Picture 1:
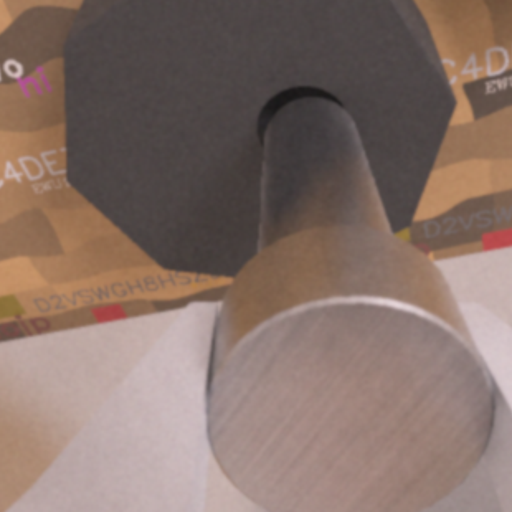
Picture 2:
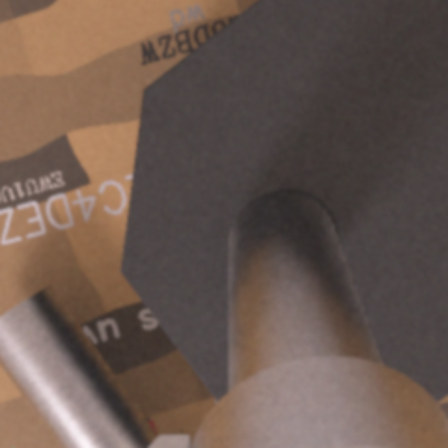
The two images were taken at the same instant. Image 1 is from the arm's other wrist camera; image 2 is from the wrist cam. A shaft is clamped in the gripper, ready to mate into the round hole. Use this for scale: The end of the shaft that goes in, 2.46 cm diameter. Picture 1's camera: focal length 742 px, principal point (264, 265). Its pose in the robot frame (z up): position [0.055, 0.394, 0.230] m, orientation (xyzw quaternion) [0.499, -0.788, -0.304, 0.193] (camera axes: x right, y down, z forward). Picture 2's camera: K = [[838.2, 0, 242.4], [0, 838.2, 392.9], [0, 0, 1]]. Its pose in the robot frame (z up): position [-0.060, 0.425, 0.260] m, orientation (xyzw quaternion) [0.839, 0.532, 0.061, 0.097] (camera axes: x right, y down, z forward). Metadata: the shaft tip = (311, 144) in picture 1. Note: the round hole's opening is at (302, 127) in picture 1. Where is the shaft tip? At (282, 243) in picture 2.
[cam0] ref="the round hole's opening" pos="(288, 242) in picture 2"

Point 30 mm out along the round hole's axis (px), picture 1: (307, 194)
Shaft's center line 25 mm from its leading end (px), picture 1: (315, 176)
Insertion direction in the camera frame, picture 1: [0.00, -0.67, 0.74]
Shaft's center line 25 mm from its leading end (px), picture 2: (289, 284)
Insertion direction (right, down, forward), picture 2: [0.00, -0.23, 0.97]
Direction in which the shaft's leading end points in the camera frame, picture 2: [-0.02, -0.48, 0.88]
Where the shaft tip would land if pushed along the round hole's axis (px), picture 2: (280, 242)
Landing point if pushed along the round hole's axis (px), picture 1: (309, 127)
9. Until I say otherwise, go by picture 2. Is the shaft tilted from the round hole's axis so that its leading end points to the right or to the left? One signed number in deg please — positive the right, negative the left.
-1
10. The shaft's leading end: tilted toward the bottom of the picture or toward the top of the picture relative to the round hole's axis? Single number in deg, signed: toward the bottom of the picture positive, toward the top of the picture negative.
-16
